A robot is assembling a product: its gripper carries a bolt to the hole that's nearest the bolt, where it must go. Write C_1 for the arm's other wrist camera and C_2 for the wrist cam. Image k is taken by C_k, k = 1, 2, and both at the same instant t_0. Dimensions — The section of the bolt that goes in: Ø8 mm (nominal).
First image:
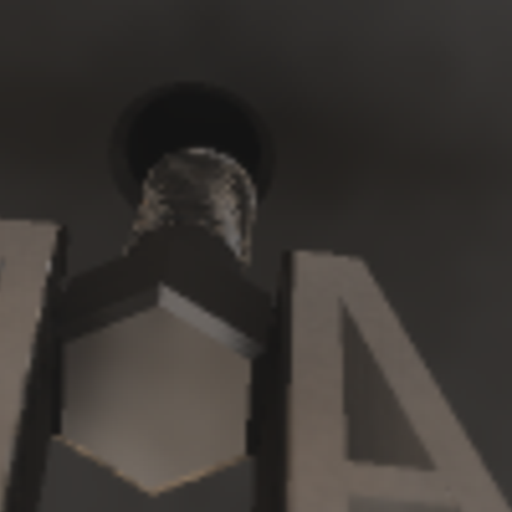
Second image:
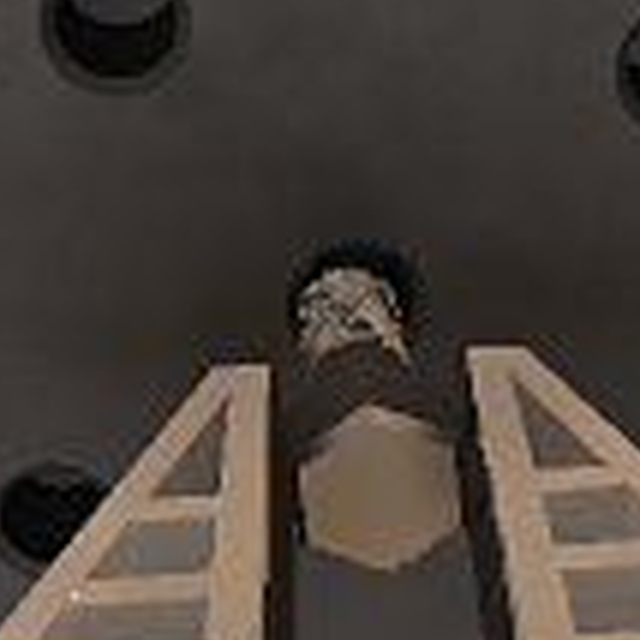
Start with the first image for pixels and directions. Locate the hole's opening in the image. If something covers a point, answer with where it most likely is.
(191, 158)
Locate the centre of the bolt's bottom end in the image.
(200, 197)
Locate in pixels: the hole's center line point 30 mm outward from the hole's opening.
(144, 385)
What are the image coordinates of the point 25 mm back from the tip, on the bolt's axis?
(160, 374)
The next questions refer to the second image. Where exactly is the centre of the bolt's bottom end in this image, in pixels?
(347, 308)
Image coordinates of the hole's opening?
(358, 305)
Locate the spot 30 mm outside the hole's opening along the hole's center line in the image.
(390, 492)
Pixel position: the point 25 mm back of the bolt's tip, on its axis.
(376, 474)
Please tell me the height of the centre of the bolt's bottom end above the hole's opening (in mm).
3.1 mm
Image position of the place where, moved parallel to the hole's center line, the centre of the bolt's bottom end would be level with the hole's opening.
(344, 292)
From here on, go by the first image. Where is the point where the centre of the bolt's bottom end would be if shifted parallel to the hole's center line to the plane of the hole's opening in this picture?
(203, 177)
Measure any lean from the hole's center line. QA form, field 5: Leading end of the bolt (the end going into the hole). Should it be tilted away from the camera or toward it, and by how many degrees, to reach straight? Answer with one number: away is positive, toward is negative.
-2°
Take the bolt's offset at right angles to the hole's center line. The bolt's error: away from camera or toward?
Away from the camera.
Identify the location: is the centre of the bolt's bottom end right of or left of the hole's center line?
right
